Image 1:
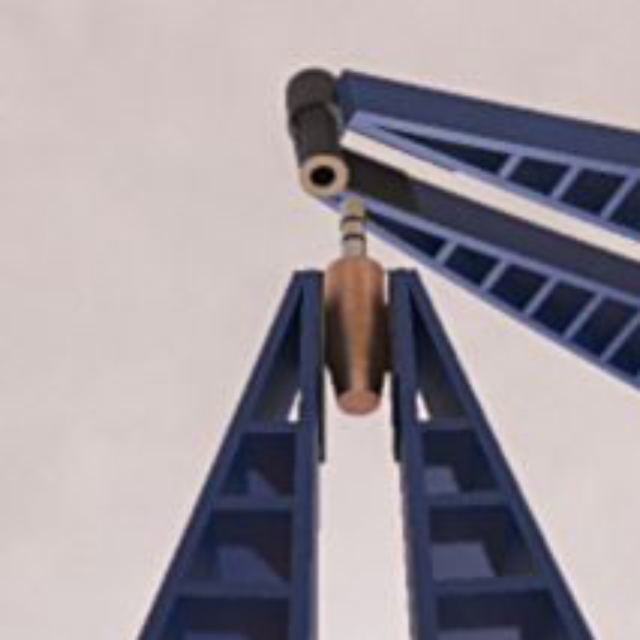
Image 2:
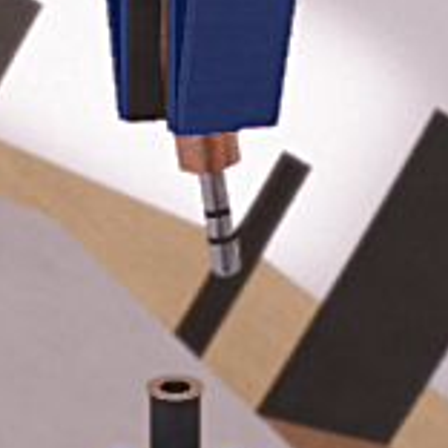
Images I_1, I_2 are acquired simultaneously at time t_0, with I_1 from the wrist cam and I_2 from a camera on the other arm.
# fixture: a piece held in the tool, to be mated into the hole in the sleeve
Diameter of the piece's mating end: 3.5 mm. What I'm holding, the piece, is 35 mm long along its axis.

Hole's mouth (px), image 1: (322, 176)
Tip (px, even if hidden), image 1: (352, 203)
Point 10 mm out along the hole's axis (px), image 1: (327, 213)
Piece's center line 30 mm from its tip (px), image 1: (357, 370)
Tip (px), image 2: (226, 271)
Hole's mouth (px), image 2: (175, 387)
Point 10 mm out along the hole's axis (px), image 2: (175, 315)
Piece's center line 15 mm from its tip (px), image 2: (208, 156)
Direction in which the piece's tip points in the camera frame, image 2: [0.16, 0.97, 0.18]
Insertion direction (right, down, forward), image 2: [0.00, 0.99, 0.16]
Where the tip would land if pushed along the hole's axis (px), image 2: (225, 386)
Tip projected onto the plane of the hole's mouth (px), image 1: (343, 144)
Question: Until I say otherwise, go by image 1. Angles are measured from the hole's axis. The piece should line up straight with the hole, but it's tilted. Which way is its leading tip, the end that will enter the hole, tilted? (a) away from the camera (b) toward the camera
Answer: b
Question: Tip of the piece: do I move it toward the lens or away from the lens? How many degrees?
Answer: Away from the lens, 8°
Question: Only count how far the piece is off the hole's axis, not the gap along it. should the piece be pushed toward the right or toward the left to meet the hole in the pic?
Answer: toward the left
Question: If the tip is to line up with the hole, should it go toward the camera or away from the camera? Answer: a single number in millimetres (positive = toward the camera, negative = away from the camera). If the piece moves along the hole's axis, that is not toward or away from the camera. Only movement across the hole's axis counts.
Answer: -5.2
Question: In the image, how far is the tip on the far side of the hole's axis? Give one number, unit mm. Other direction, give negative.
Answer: -5.2
